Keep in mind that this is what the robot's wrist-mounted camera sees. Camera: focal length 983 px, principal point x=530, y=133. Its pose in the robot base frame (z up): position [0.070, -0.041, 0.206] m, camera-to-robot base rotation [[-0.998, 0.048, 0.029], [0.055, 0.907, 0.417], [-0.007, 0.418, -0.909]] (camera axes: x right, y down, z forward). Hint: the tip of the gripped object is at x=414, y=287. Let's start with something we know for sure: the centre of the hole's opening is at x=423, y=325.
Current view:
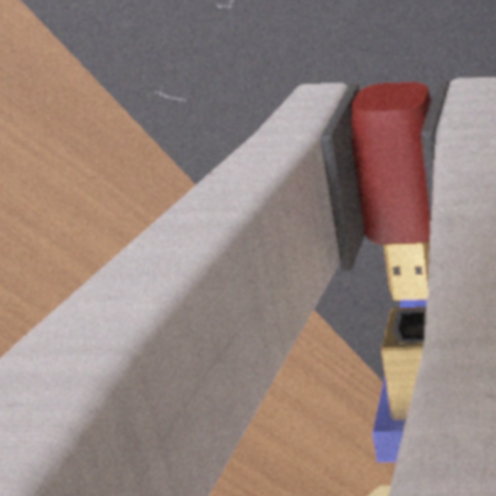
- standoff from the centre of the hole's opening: 10 mm
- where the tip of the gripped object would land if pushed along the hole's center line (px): x=421, y=339
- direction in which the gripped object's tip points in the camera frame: [0.06, 0.91, 0.42]

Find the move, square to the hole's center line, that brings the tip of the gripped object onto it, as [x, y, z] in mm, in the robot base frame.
[0.0, 0.0, -3.9]

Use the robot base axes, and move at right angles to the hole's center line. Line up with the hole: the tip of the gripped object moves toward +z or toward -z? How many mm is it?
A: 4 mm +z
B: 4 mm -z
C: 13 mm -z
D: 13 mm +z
B

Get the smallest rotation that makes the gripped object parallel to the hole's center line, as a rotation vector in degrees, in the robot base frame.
[0, 0, 0]

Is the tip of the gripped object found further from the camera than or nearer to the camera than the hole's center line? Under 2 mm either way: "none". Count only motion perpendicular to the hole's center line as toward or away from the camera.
nearer

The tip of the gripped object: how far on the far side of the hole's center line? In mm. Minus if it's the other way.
-4
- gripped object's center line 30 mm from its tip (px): x=394, y=122

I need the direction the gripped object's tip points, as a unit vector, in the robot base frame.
[0.00, 1.00, 0.00]
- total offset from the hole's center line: 4 mm
